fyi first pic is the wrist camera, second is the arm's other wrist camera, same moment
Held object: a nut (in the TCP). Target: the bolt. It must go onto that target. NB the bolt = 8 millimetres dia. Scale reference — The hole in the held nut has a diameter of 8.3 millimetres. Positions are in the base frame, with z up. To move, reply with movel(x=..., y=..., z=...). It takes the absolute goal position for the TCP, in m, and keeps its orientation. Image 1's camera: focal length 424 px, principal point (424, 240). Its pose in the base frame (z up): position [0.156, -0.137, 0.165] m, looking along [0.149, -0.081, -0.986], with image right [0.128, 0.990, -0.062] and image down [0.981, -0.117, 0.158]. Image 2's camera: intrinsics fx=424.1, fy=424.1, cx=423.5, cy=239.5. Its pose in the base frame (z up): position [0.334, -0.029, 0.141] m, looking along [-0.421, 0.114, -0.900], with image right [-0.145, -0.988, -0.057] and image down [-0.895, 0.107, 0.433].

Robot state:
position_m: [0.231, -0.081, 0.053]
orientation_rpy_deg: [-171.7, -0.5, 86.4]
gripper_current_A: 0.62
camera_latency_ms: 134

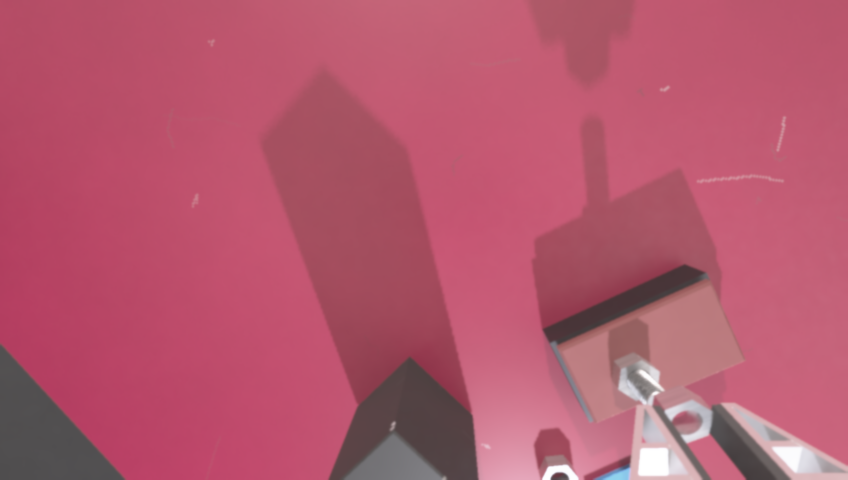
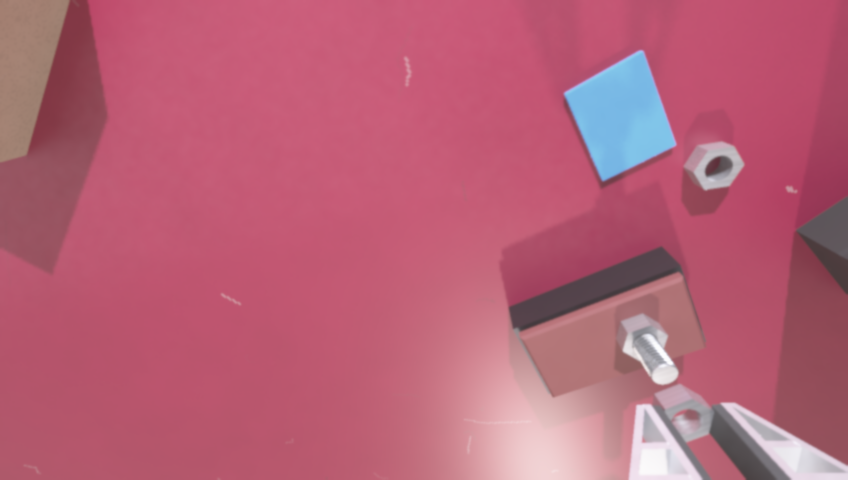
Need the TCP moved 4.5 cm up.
movel(x=0.231, y=-0.081, z=0.098)

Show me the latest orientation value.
[-171.7, -0.5, 86.4]
